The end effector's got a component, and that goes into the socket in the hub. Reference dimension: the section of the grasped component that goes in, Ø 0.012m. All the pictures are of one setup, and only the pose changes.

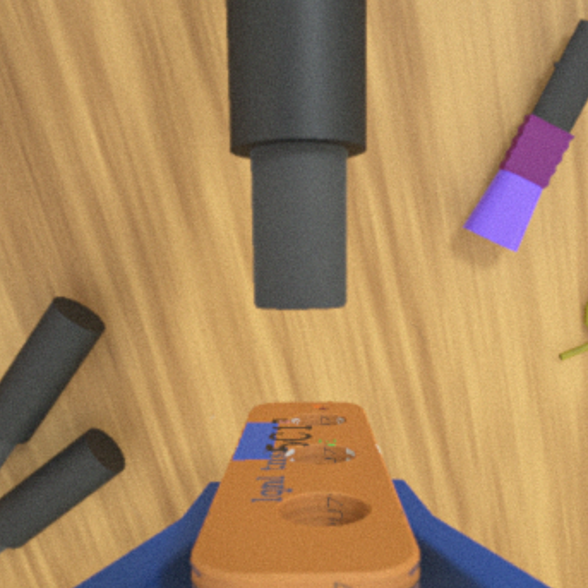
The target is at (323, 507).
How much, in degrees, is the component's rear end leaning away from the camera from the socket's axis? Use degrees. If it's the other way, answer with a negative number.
0.0
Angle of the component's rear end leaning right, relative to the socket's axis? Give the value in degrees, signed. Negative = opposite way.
0.0
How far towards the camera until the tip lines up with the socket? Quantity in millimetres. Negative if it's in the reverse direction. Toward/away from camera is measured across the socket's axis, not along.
0.6
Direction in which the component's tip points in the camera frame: [0.01, 0.99, 0.15]
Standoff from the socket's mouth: 26.9 mm

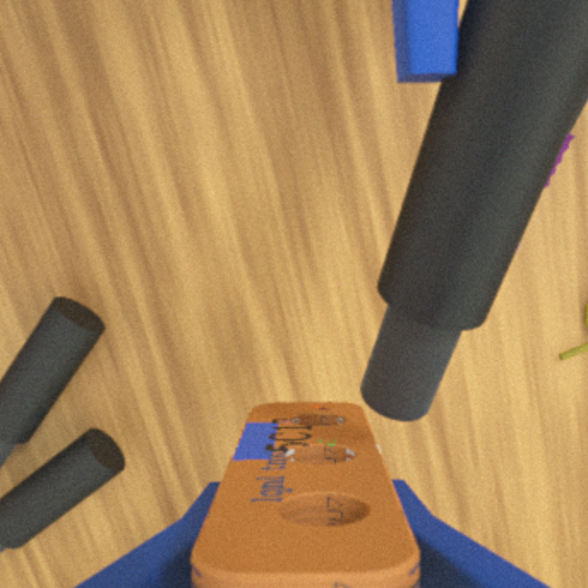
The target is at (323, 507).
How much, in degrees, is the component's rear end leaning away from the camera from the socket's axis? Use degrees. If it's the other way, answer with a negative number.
-25.5
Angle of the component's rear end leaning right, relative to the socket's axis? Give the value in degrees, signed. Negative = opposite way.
15.1
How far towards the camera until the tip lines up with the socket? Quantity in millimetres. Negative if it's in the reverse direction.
23.8
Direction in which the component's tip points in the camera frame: [-0.21, 0.80, 0.56]
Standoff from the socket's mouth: 10.2 mm

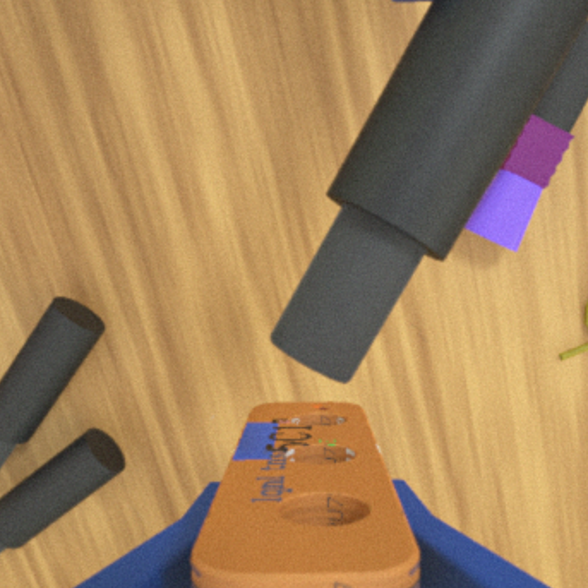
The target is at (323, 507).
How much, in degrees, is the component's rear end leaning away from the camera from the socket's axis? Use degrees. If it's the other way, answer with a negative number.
-0.8
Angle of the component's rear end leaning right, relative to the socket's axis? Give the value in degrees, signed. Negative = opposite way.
30.1
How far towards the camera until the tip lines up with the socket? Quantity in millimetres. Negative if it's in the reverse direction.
-0.1
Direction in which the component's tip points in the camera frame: [-0.49, 0.86, 0.15]
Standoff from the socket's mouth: 20.0 mm

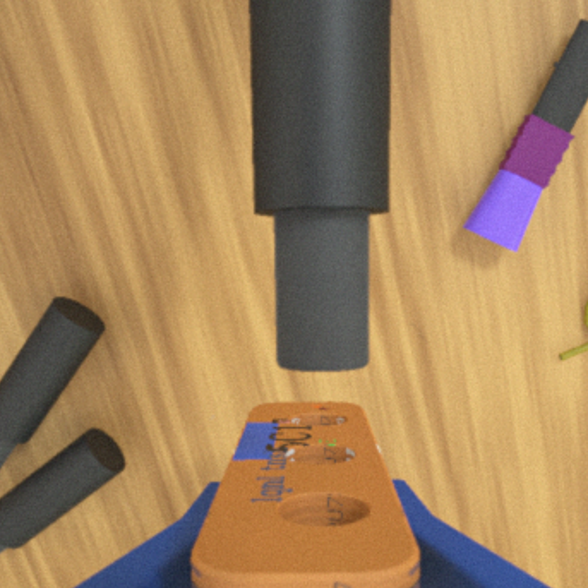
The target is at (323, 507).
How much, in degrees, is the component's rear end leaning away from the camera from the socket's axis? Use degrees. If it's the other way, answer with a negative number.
0.0
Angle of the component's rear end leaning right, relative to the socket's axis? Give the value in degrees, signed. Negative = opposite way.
0.0
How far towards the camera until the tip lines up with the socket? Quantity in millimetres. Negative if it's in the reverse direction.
0.0
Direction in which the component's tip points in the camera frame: [0.01, 0.99, 0.15]
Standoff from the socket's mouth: 19.3 mm

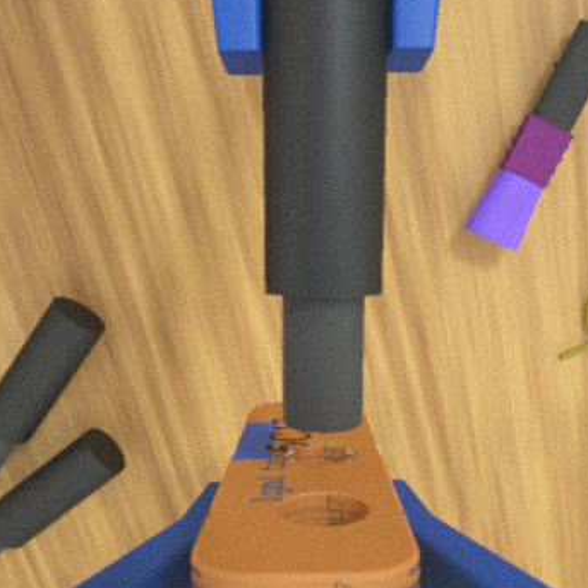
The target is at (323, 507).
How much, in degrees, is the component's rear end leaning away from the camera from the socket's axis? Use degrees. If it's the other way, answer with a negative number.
-1.8
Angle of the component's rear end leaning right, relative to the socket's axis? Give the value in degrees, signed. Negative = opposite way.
0.8
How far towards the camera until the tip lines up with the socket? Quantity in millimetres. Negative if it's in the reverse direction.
11.7
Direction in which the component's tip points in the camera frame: [0.00, 0.98, 0.18]
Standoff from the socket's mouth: 8.9 mm

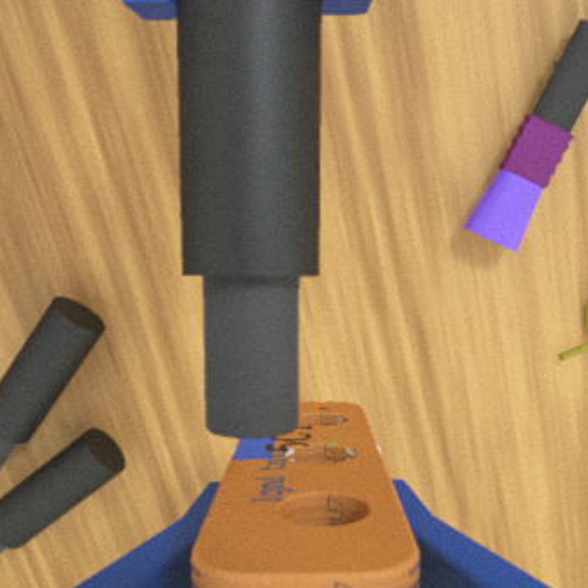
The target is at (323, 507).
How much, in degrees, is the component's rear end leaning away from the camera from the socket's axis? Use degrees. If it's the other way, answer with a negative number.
0.4
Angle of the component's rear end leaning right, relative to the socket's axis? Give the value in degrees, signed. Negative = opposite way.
1.0
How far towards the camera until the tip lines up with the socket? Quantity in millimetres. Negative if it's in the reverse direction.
-1.7
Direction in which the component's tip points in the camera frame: [-0.01, 0.99, 0.14]
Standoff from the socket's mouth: 11.6 mm

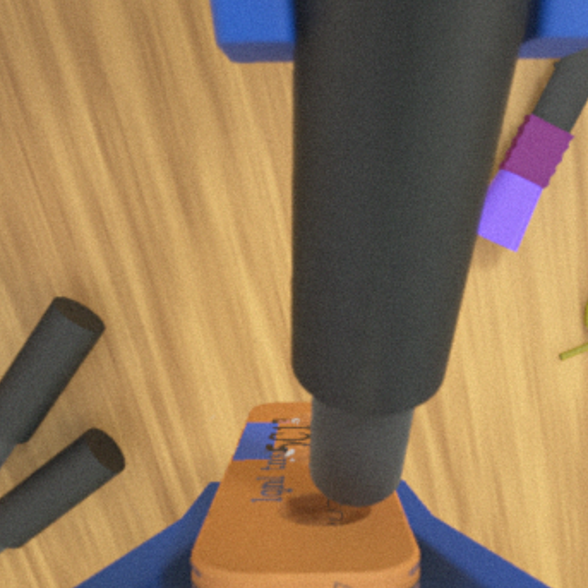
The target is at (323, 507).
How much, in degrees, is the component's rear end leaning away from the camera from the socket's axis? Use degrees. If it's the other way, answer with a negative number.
-33.9
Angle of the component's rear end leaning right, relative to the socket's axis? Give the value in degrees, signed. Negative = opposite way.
3.4
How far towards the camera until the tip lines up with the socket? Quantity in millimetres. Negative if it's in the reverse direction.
-1.9
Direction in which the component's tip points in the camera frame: [-0.02, 0.74, 0.68]
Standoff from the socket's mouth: 5.8 mm

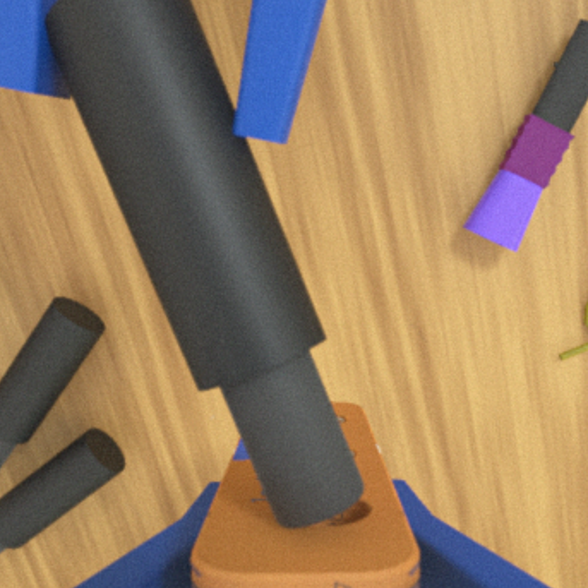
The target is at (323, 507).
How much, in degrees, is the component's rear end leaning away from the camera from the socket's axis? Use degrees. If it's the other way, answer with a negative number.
1.2
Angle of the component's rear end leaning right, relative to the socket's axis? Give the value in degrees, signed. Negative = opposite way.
-21.4
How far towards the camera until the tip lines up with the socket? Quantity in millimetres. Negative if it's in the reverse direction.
-5.1
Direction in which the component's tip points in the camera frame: [0.38, 0.92, 0.11]
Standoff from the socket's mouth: 2.2 mm
